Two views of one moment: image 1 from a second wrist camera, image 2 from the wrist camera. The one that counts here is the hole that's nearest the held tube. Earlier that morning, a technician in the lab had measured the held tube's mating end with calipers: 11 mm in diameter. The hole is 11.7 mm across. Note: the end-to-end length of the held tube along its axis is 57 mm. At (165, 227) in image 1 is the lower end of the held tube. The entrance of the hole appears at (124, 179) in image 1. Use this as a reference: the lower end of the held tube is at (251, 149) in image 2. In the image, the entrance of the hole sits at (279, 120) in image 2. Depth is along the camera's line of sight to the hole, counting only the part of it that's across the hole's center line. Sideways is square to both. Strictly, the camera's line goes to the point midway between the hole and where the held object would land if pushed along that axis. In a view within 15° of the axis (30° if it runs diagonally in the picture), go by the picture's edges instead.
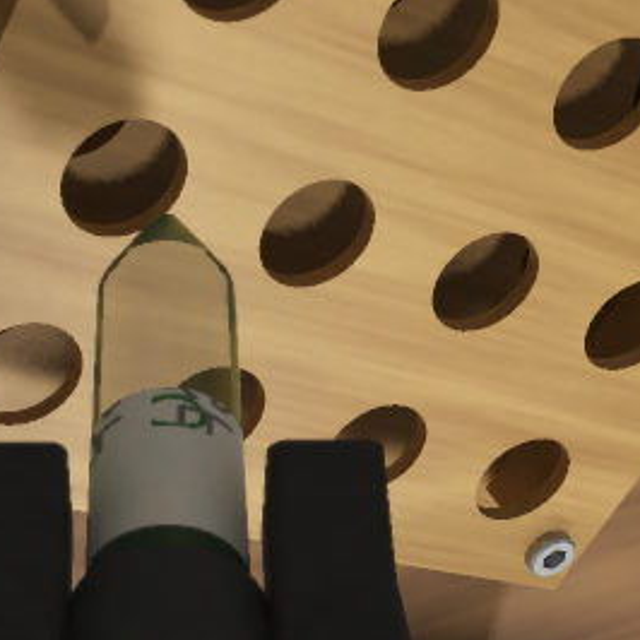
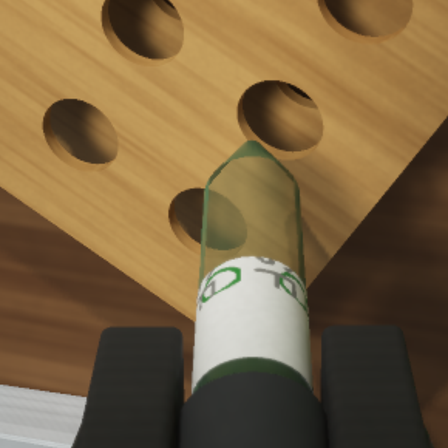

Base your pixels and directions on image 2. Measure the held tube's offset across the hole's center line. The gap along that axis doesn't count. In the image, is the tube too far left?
Yes

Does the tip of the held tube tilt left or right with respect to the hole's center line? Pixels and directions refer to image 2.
left

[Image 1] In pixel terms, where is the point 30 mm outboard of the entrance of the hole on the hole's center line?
(257, 386)

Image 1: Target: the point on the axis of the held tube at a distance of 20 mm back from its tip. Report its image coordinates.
(166, 378)

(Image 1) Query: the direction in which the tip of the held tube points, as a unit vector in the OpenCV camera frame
[0.02, -0.69, 0.72]

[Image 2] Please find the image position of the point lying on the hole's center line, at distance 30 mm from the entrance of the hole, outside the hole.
(188, 260)

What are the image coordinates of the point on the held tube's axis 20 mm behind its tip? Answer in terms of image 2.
(252, 252)

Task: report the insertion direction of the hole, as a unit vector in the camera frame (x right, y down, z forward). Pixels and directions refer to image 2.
[0.33, -0.43, 0.84]

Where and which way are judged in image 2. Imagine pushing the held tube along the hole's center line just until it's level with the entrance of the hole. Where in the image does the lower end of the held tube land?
(272, 118)

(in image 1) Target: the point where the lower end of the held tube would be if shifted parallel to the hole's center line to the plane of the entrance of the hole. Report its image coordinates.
(134, 178)
